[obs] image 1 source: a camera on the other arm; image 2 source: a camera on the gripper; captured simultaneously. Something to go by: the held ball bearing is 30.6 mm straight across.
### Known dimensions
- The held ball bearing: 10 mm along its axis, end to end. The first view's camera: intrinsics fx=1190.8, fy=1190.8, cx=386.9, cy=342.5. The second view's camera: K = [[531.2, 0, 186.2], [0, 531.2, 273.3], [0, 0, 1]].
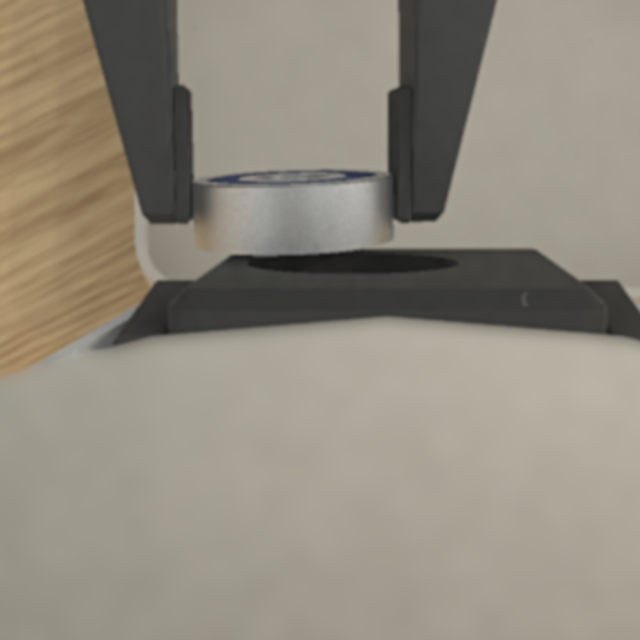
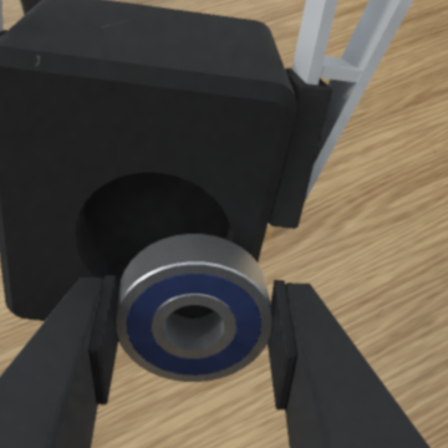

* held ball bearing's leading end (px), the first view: (295, 240)
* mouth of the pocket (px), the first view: (353, 262)
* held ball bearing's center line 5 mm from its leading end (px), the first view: (293, 208)
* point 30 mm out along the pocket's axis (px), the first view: (352, 51)
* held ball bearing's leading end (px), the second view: (193, 297)
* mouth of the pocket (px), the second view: (153, 243)
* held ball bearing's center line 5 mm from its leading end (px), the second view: (193, 312)
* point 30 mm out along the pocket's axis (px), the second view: (138, 355)
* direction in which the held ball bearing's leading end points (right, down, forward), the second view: [-0.01, -0.58, 0.81]
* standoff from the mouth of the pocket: 2.4 mm
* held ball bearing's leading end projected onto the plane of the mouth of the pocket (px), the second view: (193, 289)
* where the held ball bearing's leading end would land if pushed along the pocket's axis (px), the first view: (295, 255)
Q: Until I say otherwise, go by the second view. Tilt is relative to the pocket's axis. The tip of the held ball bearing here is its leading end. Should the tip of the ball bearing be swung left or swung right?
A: It should be swung right.
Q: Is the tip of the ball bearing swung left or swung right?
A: It's swung left.
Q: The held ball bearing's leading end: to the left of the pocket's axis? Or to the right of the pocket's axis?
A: right
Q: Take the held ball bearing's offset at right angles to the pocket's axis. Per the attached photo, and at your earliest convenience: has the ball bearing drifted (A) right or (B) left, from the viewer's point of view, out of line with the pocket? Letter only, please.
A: A
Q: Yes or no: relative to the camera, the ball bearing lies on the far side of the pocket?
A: Yes
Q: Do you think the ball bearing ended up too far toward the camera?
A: No
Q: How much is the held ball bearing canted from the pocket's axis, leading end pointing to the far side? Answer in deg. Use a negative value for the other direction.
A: 3
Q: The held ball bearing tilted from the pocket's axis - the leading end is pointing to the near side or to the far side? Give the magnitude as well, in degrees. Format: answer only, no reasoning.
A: far side, 3 degrees
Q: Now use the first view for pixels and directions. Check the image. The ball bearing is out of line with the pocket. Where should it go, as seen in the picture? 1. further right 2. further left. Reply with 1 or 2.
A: 1
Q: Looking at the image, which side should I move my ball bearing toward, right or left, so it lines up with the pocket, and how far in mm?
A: Right, 8.7 mm
